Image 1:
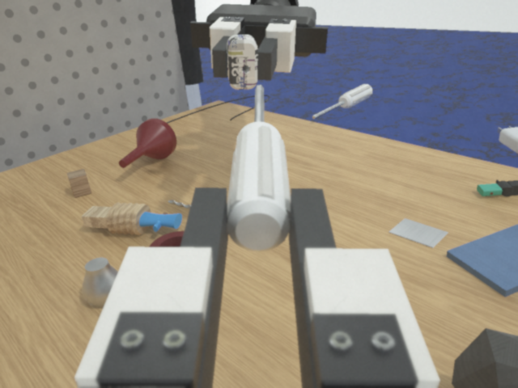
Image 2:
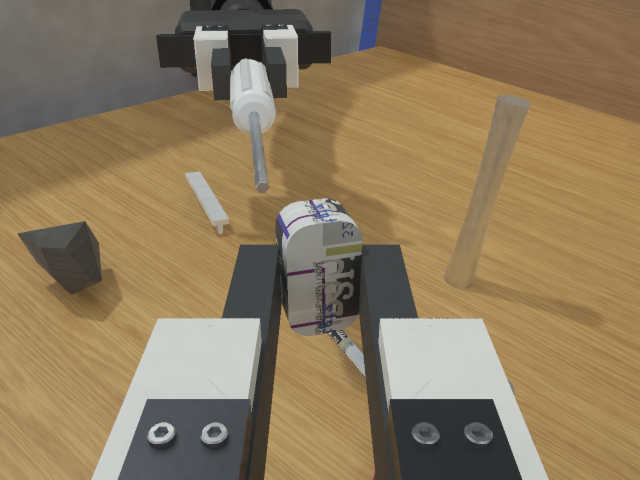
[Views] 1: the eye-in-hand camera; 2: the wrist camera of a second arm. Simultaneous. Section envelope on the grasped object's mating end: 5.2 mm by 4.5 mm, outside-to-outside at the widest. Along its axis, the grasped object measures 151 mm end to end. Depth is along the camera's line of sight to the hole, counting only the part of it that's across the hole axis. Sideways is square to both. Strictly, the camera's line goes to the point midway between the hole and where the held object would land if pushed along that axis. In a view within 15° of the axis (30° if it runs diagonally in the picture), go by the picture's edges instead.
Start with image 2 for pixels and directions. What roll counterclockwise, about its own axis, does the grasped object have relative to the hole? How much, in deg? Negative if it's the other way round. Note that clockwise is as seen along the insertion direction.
-22

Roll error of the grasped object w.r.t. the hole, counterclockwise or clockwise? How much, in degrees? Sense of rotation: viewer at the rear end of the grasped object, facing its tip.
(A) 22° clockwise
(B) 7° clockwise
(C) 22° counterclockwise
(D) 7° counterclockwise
A
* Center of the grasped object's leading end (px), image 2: (262, 187)
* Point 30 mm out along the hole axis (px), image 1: (250, 83)
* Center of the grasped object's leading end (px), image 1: (259, 88)
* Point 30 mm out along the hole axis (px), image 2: (282, 215)
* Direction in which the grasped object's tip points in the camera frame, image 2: [0.14, 0.51, -0.85]

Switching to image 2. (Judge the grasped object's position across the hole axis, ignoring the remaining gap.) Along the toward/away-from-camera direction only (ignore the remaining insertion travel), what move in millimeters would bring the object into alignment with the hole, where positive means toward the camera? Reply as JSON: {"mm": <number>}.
{"mm": -4}

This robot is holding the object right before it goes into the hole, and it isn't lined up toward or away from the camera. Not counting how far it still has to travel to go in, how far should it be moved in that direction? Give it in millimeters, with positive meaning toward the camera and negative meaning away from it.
-4 mm
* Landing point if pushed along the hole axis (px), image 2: (292, 253)
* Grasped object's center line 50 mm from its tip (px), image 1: (259, 118)
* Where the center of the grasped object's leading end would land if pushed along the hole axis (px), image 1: (250, 65)
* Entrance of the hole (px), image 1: (245, 69)
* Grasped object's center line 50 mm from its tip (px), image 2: (256, 138)
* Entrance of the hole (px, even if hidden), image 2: (304, 259)

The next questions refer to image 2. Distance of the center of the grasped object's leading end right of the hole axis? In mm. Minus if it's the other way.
-2

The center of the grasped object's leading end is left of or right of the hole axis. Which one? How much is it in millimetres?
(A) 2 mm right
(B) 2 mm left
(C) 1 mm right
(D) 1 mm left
B

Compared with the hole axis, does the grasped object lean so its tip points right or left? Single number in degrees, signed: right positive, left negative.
-8

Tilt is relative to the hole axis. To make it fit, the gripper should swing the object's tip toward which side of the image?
Right

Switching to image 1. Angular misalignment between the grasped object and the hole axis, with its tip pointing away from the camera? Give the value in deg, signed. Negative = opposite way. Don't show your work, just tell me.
4

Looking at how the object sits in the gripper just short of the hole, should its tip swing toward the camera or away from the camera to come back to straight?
Its tip should swing 4° toward the camera.

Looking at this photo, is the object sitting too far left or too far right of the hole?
It's sitting too far right.

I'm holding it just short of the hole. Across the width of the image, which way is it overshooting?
To the right.
